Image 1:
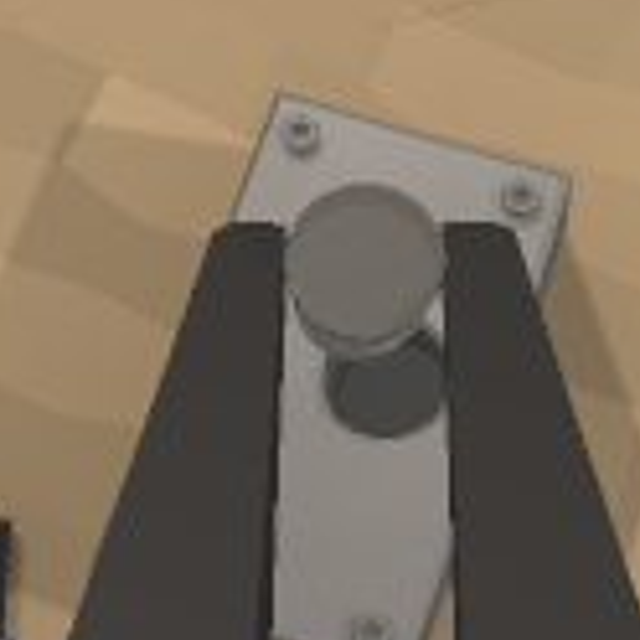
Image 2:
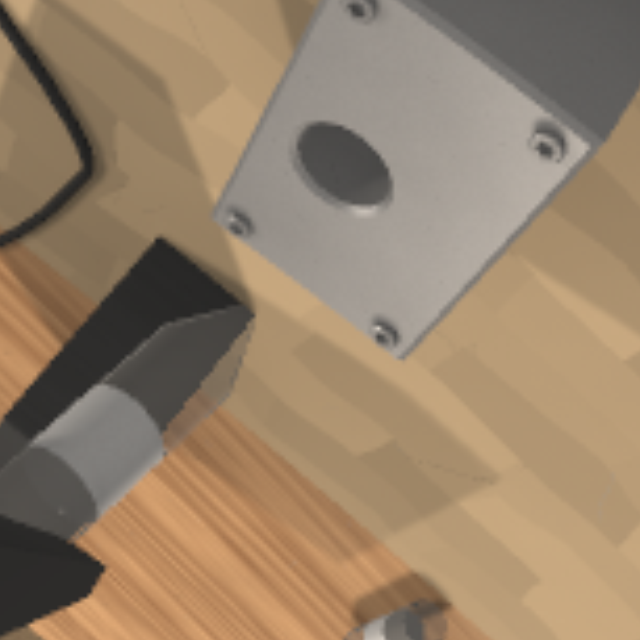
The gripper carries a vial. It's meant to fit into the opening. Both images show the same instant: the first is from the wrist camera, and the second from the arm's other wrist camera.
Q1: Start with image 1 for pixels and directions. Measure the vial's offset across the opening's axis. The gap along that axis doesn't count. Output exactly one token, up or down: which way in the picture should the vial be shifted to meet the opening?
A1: down
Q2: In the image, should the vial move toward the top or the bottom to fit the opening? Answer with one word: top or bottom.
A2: bottom
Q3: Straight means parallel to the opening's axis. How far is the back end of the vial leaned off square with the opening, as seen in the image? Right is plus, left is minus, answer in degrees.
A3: 6°
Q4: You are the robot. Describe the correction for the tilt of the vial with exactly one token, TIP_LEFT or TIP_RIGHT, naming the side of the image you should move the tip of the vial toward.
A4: TIP_RIGHT
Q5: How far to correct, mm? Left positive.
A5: -1.2 mm
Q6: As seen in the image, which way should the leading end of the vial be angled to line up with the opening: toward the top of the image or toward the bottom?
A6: bottom
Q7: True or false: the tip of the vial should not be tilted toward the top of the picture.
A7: True
